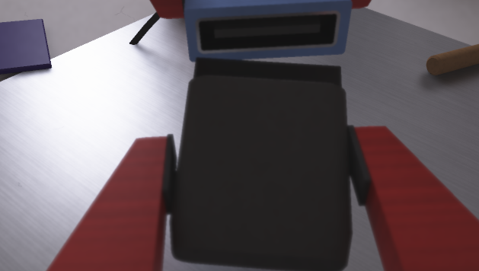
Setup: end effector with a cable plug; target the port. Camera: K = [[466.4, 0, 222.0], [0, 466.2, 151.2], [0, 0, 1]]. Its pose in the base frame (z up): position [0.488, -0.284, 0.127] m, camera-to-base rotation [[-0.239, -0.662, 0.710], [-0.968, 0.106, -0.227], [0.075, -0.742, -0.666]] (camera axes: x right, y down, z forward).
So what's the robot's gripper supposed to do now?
Swing the cable plug's tail end 9 degrees to the right and 18 degrees toward the viewer, pivoting on its leading end. Roll it 3 degrees anticlockwise, as seen from its tail end. Shift the cable plug 2 mm to the right and 3 mm toward the viewer. Then slide it straight in.
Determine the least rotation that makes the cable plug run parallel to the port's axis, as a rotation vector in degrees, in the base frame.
[4, 19, 4]
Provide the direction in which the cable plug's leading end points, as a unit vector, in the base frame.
[0.89, -0.27, 0.36]
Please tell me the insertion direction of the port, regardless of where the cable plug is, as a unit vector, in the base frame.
[0.97, -0.22, 0.04]
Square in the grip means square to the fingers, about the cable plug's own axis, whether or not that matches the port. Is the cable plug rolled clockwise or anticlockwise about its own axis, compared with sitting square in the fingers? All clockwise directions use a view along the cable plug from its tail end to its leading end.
Clockwise
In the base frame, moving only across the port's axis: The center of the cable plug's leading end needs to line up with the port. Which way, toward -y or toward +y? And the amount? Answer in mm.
-y, 1 mm
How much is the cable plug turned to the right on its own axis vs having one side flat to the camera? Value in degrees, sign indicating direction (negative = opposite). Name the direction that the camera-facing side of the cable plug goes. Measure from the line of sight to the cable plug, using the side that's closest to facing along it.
3
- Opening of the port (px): (267, 32)
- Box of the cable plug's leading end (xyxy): [195, 56, 341, 85]
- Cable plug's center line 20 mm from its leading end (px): (263, 144)
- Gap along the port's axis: 13 mm
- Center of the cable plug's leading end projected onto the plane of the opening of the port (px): (262, 42)
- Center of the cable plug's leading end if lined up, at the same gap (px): (272, 60)
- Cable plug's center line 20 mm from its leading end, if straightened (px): (275, 125)
